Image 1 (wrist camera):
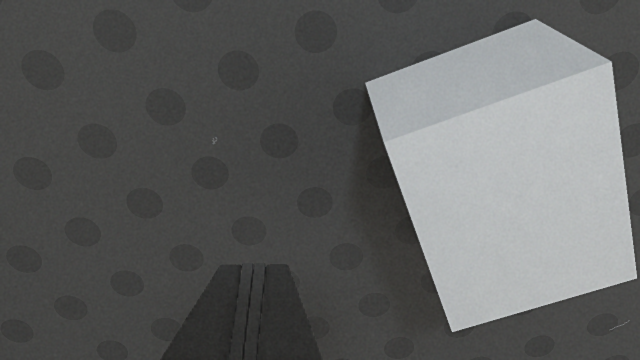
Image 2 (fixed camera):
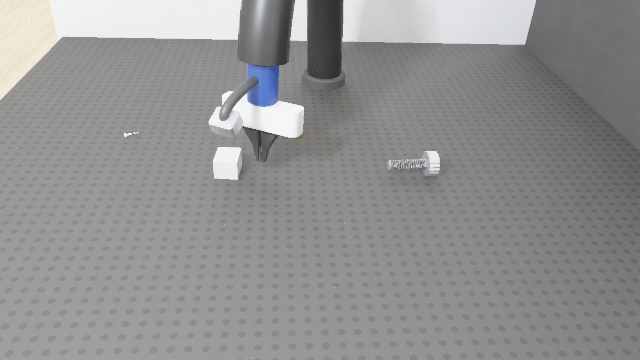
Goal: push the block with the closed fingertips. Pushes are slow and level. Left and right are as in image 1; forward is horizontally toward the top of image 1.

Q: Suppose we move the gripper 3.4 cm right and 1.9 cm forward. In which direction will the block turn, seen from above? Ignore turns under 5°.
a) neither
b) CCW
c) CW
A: c

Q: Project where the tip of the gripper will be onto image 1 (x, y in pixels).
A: [435, 189]

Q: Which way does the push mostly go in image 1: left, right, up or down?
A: right
